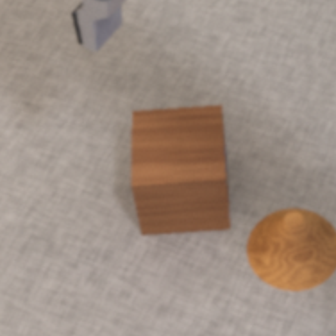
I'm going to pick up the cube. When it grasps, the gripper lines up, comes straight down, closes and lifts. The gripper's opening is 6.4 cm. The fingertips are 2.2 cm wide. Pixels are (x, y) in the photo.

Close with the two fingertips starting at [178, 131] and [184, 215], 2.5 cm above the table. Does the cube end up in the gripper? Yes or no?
Yes
